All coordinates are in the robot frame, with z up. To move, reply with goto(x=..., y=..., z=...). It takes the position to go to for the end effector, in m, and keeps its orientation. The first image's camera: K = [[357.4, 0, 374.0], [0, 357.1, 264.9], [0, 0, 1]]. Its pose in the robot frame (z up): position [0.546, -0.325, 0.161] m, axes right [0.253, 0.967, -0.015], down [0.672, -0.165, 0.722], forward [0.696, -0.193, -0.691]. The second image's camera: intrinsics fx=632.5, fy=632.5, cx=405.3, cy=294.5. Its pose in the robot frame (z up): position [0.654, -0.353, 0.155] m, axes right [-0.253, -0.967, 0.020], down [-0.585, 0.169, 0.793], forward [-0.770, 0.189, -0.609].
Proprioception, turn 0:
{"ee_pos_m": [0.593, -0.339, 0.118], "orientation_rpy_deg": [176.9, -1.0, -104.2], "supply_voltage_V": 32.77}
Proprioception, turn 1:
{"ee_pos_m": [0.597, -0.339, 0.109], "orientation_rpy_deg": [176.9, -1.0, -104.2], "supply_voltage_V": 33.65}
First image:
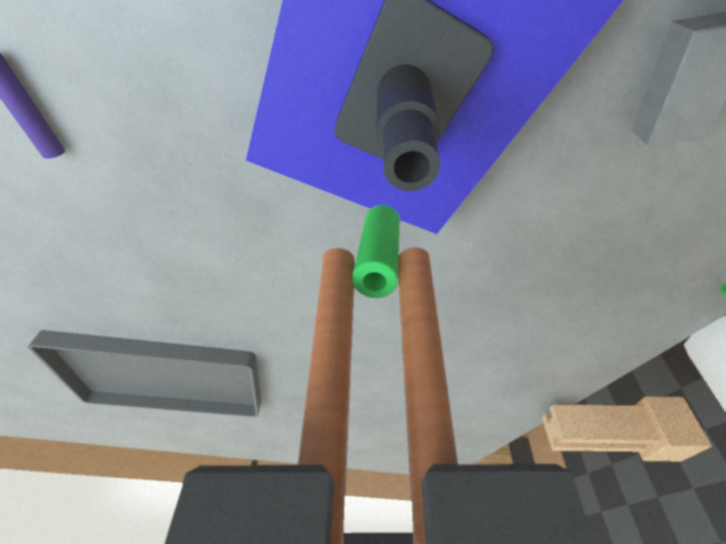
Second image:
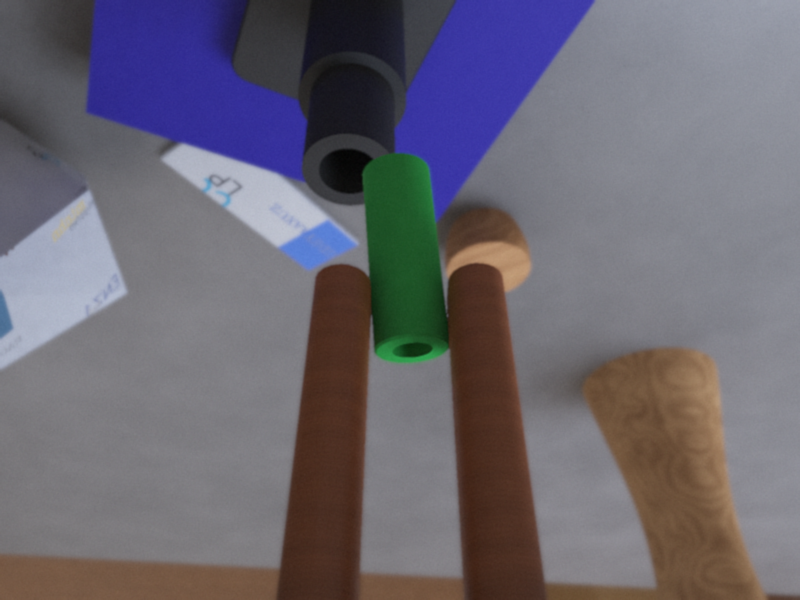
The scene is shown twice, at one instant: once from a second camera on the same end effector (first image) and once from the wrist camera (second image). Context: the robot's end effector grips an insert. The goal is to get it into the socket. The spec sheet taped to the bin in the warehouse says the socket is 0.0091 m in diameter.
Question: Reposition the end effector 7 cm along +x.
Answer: goto(x=0.667, y=-0.339, z=0.109)
